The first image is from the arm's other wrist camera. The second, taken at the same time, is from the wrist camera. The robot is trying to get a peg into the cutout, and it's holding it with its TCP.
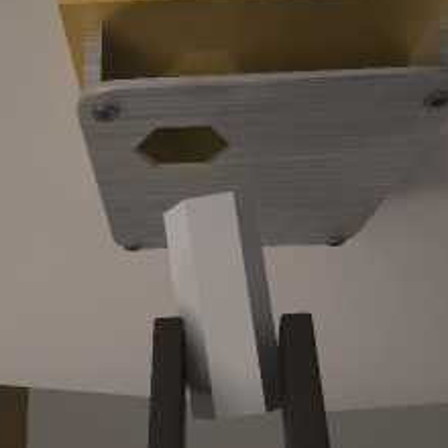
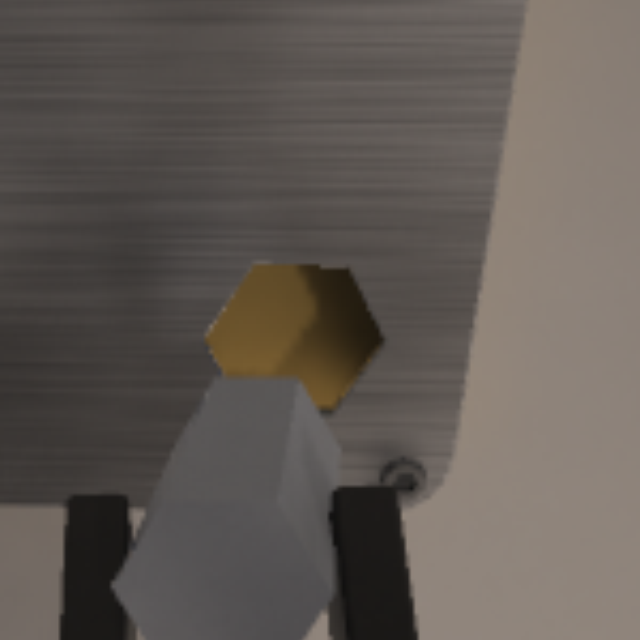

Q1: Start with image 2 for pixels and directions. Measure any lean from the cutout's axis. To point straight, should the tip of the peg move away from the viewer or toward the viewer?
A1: toward
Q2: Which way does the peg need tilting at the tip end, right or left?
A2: Left
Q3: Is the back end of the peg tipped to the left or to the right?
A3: left
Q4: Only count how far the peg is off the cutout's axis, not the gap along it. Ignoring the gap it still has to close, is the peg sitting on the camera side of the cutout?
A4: No
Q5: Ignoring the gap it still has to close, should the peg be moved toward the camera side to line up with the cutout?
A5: Yes
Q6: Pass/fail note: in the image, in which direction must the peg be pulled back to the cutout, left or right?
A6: Right
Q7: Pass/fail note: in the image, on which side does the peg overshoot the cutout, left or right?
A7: Left
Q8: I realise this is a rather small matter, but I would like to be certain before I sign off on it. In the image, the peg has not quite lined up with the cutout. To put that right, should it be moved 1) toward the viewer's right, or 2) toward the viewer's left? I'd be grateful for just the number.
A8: 1
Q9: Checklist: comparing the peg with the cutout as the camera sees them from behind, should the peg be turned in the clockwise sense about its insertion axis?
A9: Yes
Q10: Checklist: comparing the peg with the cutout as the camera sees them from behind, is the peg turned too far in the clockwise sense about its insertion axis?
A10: No
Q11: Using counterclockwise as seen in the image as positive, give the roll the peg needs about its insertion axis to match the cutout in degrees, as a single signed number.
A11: -4
